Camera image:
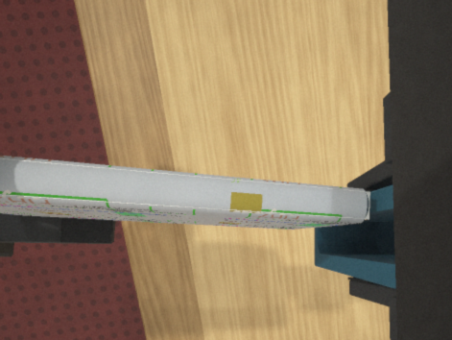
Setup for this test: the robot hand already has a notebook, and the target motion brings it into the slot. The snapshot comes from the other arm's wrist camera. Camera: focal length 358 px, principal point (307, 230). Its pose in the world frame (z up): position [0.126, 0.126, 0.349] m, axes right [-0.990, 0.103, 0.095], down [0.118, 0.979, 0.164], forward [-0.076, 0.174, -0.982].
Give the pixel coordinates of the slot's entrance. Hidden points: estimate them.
(350, 237)
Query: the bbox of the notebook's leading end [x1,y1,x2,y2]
[293, 194, 369, 227]
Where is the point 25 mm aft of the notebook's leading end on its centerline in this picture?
(248, 210)
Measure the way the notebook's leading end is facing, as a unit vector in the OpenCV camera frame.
[0.96, 0.05, 0.29]
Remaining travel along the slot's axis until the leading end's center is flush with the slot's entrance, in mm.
6 mm
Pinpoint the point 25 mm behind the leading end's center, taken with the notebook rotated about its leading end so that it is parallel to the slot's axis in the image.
(247, 213)
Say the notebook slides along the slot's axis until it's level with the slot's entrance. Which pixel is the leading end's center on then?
(337, 215)
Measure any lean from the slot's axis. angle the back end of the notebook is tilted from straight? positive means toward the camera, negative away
+4°
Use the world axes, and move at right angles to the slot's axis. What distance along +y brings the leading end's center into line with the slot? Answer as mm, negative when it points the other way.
6
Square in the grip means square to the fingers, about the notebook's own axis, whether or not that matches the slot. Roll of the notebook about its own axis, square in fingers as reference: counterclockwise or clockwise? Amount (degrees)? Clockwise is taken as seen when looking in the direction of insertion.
6° clockwise
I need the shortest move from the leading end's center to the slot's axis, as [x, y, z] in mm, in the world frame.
[-1.0, 5.6, 13.4]
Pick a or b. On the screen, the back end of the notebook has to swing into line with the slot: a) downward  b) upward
a
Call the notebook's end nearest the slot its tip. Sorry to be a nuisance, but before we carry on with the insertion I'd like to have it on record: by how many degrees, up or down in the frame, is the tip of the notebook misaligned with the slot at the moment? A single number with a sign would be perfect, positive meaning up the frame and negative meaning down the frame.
-3°
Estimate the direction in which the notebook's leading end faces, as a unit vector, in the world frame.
[-0.96, 0.20, -0.19]
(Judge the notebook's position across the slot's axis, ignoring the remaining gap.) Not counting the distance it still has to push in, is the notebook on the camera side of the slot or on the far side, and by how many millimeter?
On the far side, 13 mm.
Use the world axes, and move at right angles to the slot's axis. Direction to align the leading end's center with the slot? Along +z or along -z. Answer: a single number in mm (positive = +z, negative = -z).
13
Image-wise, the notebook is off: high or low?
High
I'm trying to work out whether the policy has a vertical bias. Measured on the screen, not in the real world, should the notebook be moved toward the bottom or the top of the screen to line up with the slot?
Bottom
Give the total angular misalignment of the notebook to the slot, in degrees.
5
